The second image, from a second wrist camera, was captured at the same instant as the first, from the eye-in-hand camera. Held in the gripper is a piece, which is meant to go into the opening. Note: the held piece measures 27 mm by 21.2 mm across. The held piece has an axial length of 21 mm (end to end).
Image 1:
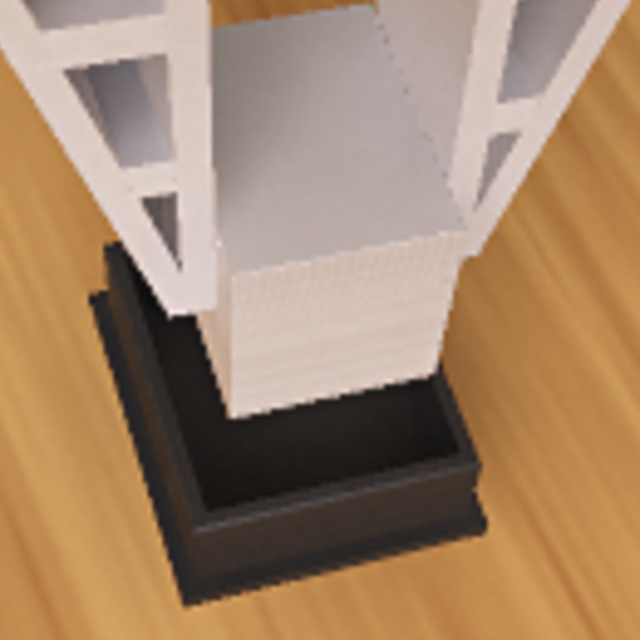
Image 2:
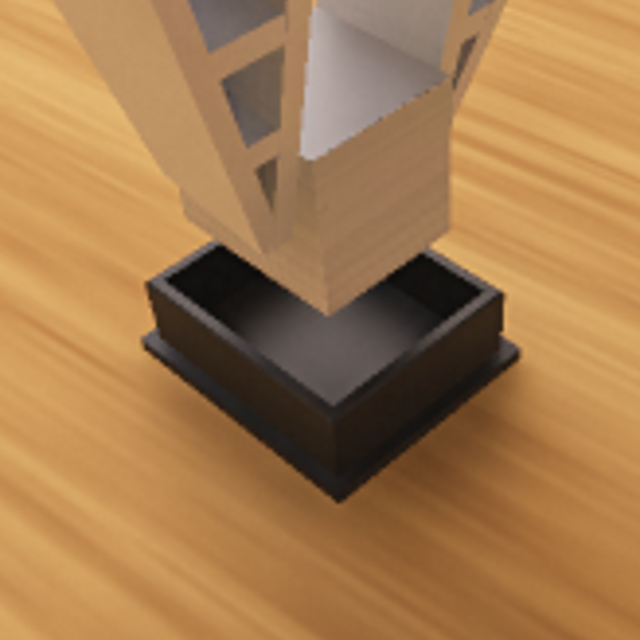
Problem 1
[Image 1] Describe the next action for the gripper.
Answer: It's lined up and straight, so slide it straight in.

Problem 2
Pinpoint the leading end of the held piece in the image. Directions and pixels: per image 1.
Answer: (293, 287)

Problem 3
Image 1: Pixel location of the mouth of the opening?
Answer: (289, 351)

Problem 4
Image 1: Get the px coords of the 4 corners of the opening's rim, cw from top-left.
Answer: (122, 252), (363, 207), (461, 453), (206, 512)

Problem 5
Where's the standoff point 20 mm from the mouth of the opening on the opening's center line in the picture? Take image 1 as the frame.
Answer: (299, 225)

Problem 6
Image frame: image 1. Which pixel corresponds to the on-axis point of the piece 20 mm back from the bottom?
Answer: (304, 143)

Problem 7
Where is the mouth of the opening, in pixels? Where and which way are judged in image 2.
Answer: (321, 285)

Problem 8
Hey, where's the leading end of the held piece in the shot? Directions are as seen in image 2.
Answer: (316, 225)

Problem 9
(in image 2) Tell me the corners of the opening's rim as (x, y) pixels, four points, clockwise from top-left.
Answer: (162, 280), (312, 184), (485, 291), (332, 406)

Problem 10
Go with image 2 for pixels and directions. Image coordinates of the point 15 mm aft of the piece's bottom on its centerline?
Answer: (304, 121)

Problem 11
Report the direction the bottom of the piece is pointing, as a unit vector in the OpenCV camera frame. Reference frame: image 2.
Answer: [0.04, 0.59, 0.81]

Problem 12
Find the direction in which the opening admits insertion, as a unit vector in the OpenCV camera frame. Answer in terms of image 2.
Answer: [0.04, 0.59, 0.81]

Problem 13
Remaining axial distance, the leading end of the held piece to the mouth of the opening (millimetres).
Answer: 10.3 mm

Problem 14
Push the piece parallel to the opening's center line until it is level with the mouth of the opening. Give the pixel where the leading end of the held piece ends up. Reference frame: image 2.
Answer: (323, 286)

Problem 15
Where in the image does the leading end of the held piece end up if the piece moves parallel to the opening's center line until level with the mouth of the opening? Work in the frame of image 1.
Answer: (289, 348)

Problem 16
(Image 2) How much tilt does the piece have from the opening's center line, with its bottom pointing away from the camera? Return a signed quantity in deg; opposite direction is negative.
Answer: -0.3
